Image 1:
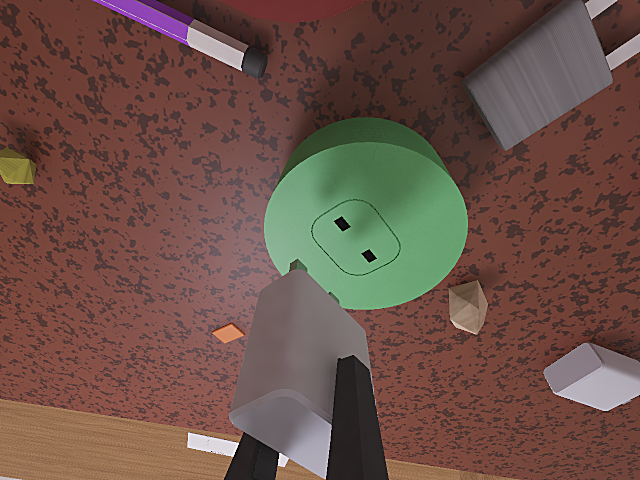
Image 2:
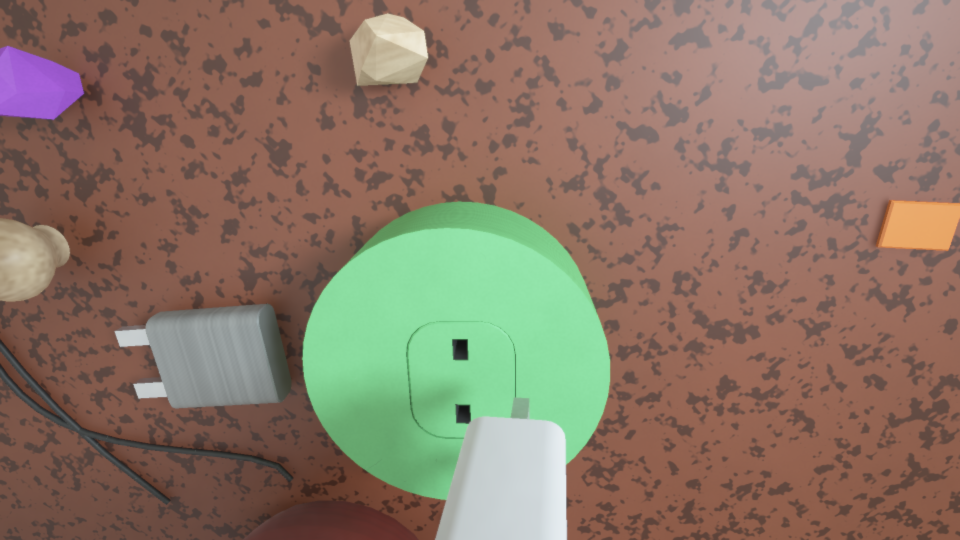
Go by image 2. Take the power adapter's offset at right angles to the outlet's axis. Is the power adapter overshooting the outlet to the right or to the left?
right

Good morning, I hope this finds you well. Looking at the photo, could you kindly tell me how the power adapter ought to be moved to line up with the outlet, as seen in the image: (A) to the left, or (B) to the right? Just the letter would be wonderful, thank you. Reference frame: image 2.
A

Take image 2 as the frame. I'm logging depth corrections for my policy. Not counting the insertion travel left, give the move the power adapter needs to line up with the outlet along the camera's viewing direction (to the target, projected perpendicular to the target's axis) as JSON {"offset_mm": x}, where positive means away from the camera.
{"offset_mm": -3.4}

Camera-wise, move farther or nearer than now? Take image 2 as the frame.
Nearer

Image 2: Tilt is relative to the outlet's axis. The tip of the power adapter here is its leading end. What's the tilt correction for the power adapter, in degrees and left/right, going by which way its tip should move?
5° left
